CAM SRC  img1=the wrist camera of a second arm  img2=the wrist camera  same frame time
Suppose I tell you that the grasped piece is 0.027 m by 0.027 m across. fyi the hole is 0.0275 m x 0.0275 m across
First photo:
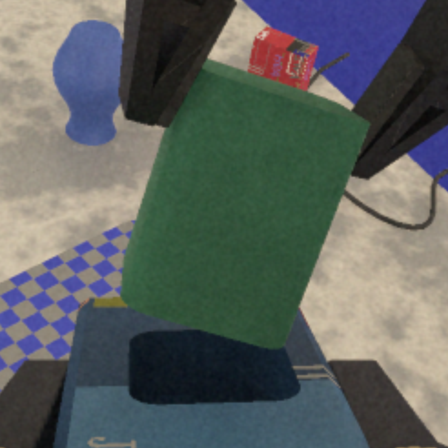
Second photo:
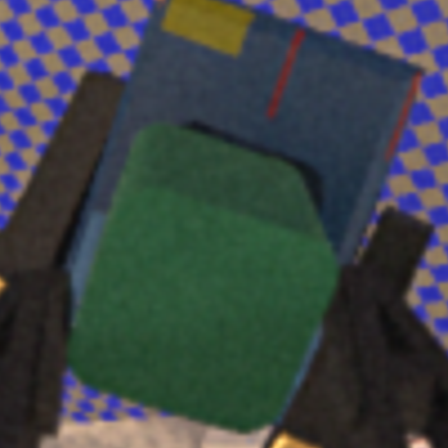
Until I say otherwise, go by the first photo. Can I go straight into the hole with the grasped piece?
Not yet. Swing the grasped piece's tail end 18° left, pivoting on its leading end. Shift the grasped piece 2 mm right and 1 mm closer to the camera. Then guide it straight in.
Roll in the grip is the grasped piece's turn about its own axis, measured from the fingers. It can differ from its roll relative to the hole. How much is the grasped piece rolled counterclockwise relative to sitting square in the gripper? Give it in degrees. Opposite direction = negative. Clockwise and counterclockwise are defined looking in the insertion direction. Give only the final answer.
-20
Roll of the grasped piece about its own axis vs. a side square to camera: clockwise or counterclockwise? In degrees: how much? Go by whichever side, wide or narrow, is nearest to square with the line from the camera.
Counterclockwise, 11°
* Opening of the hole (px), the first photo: (210, 362)
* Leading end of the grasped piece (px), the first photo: (200, 297)
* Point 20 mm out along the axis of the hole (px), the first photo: (211, 250)
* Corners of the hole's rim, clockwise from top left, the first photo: (129, 331), (276, 327), (306, 400), (127, 405)
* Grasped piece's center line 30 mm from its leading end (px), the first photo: (260, 126)
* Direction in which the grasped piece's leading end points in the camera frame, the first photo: [-0.31, 0.91, 0.26]
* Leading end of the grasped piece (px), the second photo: (198, 224)
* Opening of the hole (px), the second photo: (226, 221)
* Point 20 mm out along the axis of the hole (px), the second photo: (190, 246)
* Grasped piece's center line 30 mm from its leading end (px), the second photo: (200, 297)
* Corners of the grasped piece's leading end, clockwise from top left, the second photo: (142, 114), (313, 171), (251, 327), (86, 274)
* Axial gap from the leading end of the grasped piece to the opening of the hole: 11 mm
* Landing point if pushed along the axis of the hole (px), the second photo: (218, 211)
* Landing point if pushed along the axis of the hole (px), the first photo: (199, 360)
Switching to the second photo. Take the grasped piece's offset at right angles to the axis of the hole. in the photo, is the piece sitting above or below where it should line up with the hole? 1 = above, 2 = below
1
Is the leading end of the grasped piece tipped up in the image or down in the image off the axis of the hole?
Up
